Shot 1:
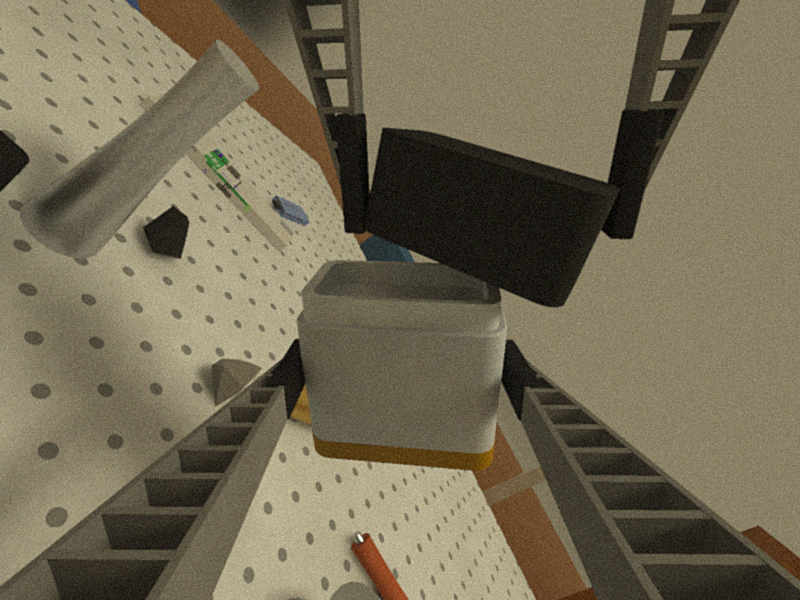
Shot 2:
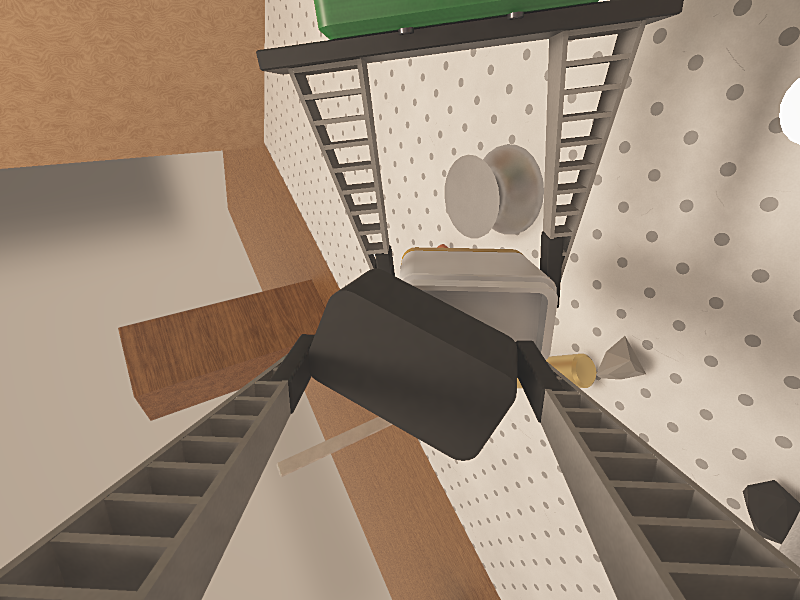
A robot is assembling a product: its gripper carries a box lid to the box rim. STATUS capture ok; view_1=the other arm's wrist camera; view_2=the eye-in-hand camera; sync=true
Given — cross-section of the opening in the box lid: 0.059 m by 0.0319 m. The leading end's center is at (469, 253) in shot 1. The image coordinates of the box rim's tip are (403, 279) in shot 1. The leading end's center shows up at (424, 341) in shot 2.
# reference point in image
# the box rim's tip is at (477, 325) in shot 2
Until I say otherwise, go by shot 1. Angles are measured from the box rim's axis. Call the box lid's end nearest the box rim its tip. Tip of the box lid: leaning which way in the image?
Left

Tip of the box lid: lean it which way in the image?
Right

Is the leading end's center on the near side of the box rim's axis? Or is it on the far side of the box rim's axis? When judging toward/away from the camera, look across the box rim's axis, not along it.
Far side

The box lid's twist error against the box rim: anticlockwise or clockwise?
The twist error is clockwise.

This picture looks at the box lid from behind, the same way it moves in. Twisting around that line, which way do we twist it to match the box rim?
Counterclockwise.

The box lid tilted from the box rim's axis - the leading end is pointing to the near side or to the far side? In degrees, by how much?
1° to the far side

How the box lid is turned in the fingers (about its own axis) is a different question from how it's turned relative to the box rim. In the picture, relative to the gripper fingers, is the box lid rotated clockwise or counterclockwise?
It's rotated clockwise.
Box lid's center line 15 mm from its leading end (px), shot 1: (485, 205)
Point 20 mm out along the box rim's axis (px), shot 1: (402, 215)
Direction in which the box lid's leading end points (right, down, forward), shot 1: [-0.22, 0.86, 0.46]
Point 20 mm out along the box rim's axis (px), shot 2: (485, 347)
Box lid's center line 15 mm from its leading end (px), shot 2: (414, 358)
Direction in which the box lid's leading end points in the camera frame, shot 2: [0.28, -0.30, 0.91]
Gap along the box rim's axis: 7.8 mm
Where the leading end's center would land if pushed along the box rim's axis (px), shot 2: (424, 332)
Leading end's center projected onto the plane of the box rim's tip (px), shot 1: (468, 276)
